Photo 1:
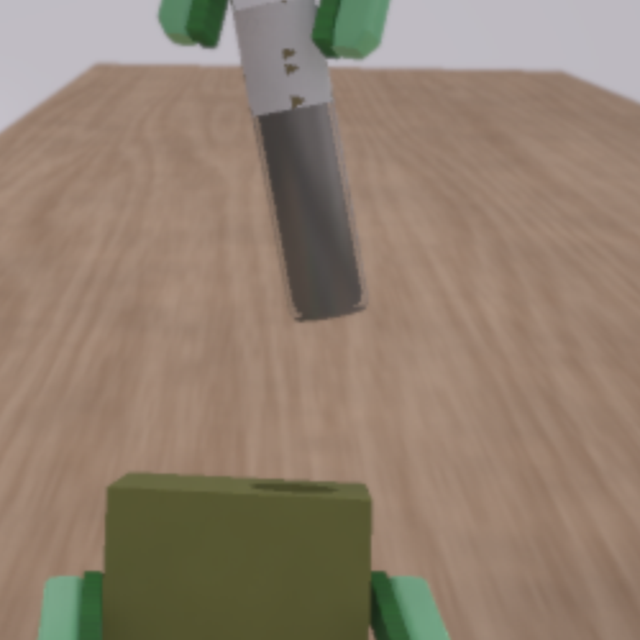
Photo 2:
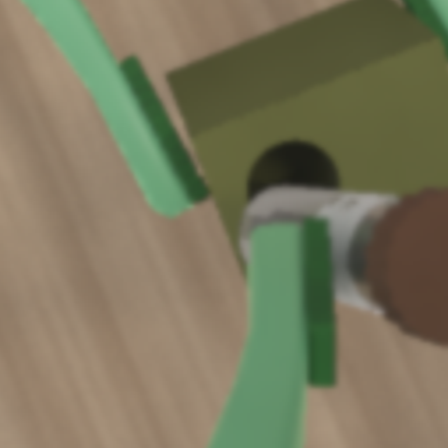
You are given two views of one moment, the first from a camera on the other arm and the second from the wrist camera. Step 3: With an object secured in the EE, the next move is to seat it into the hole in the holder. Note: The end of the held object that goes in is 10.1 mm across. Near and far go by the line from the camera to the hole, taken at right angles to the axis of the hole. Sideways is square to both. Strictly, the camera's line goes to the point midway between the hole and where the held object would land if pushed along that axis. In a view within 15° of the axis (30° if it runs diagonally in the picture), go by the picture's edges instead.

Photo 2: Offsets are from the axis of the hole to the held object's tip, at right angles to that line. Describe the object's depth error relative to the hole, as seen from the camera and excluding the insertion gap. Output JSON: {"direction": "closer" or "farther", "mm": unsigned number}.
{"direction": "closer", "mm": 2.6}

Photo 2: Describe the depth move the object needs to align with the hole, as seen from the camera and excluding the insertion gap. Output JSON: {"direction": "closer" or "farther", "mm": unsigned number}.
{"direction": "farther", "mm": 2.6}

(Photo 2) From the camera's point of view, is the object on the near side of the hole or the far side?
The near side.

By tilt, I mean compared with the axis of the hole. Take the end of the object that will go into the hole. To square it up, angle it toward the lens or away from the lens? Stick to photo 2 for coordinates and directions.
Toward the lens

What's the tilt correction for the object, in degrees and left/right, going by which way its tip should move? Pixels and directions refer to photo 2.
13° right

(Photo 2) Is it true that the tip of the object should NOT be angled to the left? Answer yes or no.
yes

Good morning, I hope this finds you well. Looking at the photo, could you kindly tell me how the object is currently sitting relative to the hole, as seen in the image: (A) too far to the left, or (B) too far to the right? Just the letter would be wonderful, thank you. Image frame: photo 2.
A
